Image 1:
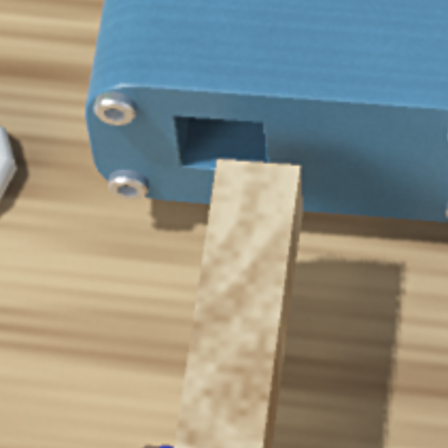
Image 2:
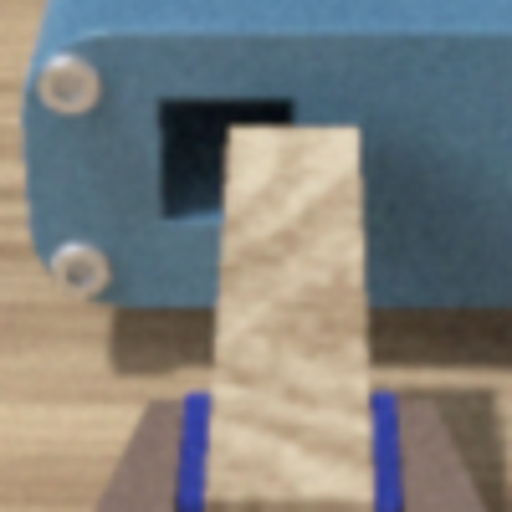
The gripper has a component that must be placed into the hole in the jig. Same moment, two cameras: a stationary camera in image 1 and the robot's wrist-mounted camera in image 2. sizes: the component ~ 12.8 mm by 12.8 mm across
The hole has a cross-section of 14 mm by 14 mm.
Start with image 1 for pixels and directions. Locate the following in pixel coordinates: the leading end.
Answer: (260, 185)
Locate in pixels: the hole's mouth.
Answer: (221, 145)
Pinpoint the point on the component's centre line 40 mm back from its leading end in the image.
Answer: (229, 410)
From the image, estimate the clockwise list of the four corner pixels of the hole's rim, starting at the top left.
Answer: (174, 116), (263, 123), (267, 172), (181, 166)
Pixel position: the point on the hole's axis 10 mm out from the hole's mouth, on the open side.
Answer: (213, 198)
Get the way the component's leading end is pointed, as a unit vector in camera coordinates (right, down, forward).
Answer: [0.11, -0.89, 0.44]
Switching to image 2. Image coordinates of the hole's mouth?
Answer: (227, 161)
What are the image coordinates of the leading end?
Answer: (294, 185)
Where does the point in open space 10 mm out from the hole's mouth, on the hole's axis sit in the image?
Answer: (224, 204)
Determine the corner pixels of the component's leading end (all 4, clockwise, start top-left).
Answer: (230, 128), (357, 128), (356, 240), (232, 240)
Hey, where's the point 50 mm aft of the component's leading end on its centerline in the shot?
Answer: (291, 452)
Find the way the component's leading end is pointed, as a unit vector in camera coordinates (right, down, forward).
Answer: [0.00, -0.53, 0.85]
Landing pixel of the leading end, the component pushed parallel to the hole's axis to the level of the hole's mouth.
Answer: (294, 153)
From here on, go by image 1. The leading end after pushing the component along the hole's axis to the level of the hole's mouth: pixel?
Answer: (266, 145)
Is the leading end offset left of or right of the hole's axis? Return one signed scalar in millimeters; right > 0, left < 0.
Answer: +6.9
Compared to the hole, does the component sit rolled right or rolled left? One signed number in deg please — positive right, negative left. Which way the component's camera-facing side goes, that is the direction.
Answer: 0
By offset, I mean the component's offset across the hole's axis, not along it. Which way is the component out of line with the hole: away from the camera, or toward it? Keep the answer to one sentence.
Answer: It is out of line toward the camera.
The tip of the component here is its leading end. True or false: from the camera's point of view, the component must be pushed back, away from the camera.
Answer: True
